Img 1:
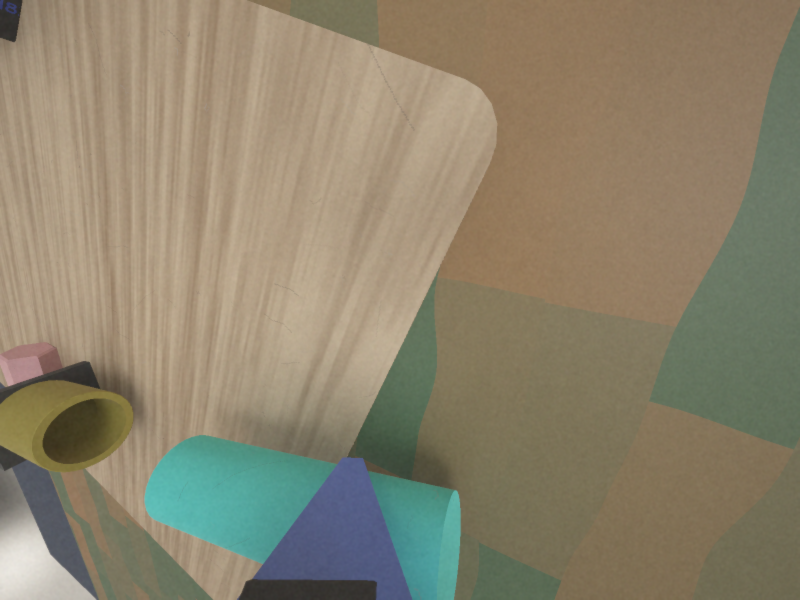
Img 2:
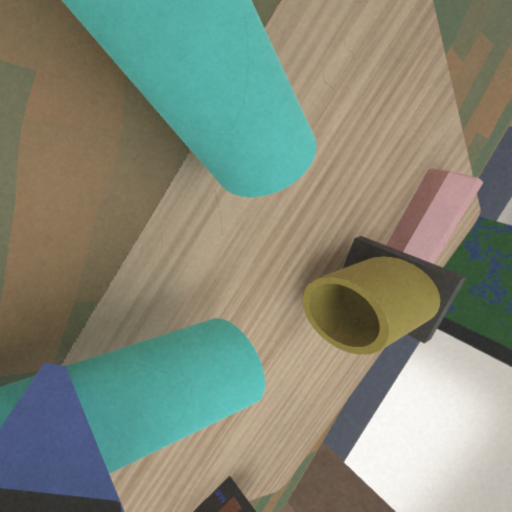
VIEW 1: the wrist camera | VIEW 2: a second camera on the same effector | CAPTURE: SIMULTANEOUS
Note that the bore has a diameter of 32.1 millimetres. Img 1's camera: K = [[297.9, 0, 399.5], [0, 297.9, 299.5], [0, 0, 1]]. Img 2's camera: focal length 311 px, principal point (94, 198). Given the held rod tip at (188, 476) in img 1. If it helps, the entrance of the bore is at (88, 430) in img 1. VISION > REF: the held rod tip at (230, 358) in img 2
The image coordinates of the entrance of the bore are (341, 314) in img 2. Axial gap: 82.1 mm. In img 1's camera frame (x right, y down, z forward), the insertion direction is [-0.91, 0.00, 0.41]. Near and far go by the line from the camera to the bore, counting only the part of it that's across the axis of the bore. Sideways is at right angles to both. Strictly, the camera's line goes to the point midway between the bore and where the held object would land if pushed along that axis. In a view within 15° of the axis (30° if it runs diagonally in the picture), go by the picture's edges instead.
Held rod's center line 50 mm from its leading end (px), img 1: (282, 504)
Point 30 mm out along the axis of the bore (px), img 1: (118, 441)
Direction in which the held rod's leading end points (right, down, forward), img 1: [-0.93, 0.01, 0.37]
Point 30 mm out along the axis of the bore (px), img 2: (305, 331)
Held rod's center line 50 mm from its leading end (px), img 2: (120, 402)
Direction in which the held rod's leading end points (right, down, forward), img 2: [0.92, -0.10, 0.38]
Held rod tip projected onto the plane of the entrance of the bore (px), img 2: (344, 305)
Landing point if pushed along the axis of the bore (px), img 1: (92, 439)
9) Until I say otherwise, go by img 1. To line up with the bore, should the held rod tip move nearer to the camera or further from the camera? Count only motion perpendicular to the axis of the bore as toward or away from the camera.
Nearer
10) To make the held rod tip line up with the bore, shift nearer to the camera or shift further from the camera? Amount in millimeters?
Nearer, 4.8 mm
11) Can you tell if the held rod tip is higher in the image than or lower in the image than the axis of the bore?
Lower
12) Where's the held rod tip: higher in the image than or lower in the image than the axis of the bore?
Lower
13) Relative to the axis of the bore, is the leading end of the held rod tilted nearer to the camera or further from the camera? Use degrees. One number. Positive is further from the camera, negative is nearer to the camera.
-1
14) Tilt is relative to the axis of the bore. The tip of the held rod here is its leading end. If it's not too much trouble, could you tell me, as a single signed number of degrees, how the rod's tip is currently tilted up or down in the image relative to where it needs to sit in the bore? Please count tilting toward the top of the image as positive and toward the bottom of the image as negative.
-2°
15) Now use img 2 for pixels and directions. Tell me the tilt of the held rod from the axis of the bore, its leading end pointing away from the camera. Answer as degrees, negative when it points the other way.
-1
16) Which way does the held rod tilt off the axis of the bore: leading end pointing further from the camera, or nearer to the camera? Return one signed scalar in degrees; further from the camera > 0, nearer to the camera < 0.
-1
